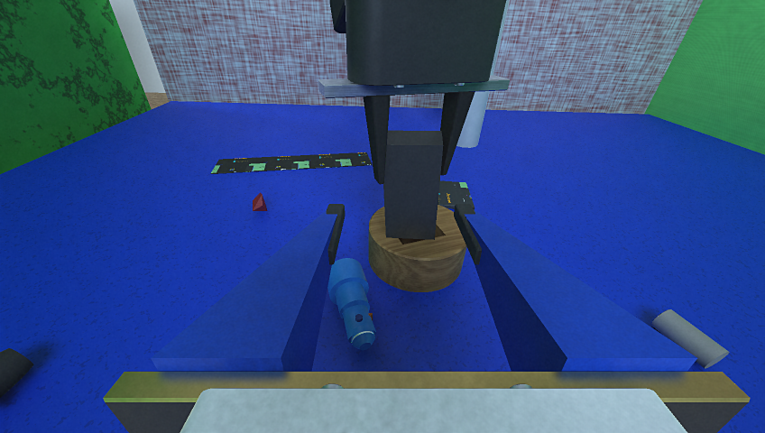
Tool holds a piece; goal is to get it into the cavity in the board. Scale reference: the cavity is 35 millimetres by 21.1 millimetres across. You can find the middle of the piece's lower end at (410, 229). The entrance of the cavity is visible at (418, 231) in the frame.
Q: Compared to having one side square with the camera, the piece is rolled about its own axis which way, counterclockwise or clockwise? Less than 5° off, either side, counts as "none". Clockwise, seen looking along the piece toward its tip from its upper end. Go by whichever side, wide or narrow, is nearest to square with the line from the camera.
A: none
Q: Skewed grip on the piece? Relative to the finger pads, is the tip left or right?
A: Right
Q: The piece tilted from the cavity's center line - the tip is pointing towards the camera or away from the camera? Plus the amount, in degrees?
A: Away, 5°
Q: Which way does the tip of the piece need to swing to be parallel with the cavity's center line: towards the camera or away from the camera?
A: Towards
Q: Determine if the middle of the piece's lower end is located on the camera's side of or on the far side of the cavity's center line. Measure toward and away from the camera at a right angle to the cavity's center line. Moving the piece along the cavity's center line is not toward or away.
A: Camera's side
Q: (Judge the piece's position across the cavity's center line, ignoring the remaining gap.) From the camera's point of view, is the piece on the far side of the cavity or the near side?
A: The near side
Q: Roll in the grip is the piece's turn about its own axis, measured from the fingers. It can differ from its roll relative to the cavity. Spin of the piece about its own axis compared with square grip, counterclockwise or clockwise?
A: Clockwise
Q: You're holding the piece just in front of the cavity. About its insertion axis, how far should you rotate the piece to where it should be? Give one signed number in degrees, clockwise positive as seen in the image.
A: -27°
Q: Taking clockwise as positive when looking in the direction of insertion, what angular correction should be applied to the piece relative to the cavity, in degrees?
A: -27°
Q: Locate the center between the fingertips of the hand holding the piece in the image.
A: (411, 177)
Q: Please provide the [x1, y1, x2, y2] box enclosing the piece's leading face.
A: [385, 219, 434, 239]
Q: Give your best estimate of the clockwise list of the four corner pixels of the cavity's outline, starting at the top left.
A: (391, 227), (432, 219), (445, 235), (402, 244)
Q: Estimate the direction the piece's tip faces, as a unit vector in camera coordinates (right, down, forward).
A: [0.04, 0.78, 0.62]
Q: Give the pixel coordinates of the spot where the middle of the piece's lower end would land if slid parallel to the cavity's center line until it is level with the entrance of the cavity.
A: (410, 232)
